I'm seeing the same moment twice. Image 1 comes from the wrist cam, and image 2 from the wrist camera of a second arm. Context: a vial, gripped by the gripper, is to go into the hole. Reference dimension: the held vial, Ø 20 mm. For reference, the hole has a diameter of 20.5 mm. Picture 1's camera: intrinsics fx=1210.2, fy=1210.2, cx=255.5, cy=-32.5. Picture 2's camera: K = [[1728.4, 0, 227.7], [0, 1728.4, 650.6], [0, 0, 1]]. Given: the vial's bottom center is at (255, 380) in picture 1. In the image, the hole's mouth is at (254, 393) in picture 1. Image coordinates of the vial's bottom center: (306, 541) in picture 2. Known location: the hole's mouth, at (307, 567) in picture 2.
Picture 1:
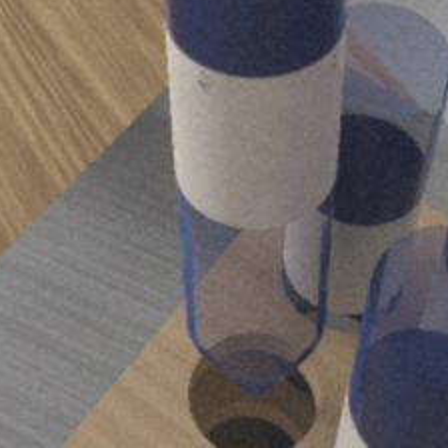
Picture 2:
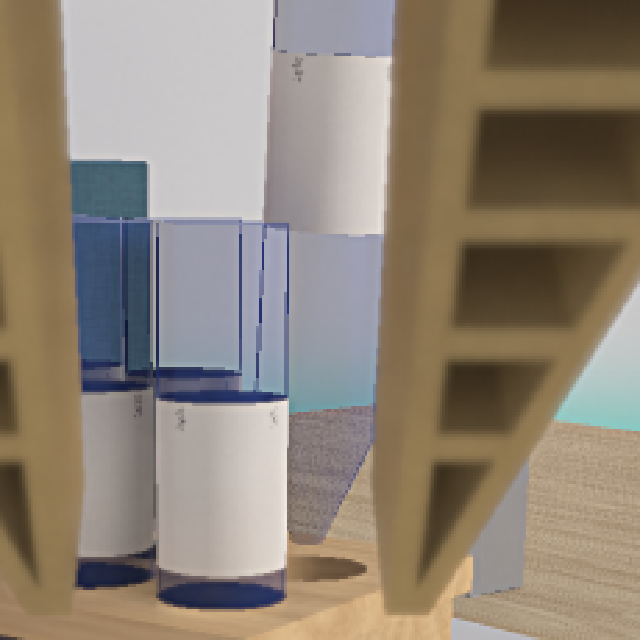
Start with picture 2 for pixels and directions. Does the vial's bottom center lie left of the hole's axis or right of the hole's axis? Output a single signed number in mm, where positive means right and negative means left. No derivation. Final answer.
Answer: -0.1

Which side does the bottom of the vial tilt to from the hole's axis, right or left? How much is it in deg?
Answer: left, 2 degrees

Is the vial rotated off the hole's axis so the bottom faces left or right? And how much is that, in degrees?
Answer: left, 2 degrees

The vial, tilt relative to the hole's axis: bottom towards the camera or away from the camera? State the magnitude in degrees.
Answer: away, 4 degrees

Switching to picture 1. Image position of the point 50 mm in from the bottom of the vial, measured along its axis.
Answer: (255, 170)

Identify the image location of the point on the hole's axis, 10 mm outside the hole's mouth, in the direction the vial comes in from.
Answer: (256, 363)

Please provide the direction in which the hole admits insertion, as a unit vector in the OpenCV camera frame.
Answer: [-0.04, 0.69, 0.72]

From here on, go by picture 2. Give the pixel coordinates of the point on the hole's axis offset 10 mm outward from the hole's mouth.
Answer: (308, 509)

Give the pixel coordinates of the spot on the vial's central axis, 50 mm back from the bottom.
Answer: (325, 237)

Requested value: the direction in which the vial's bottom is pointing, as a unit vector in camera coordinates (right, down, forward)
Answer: [-0.04, 0.94, 0.33]

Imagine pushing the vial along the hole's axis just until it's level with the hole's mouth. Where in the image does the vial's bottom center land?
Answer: (306, 567)

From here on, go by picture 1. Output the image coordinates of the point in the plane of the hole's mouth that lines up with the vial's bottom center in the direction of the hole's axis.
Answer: (254, 393)

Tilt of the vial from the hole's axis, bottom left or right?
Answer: right
